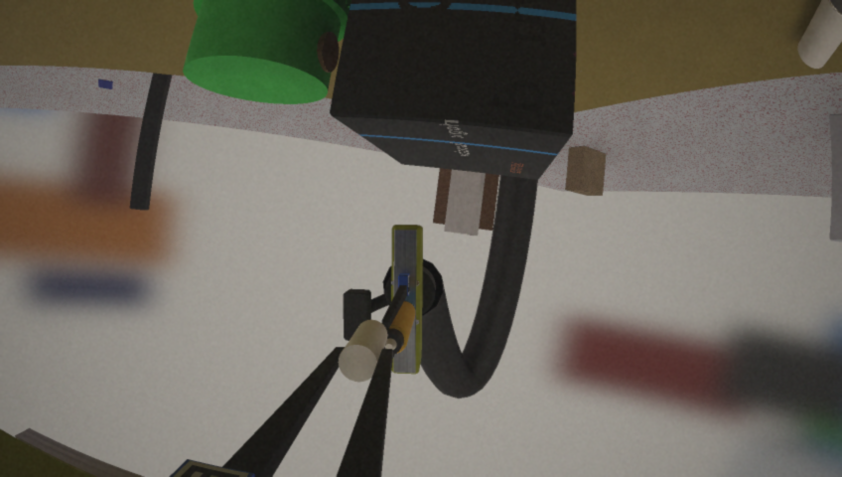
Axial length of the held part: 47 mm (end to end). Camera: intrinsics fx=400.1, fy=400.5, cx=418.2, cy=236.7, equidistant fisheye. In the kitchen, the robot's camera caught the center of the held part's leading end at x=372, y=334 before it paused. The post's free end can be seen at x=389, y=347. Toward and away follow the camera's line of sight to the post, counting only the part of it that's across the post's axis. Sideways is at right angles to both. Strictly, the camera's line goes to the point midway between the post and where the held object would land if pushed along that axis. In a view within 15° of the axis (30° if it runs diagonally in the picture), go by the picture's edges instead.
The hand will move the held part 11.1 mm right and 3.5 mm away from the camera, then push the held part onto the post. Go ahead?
Yes. It's already straight, so go ahead.
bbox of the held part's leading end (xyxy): [356, 319, 387, 349]
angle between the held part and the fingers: 0°
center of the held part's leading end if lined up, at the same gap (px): x=387, y=350
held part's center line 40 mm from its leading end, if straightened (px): x=356, y=358
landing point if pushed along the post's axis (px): x=373, y=332
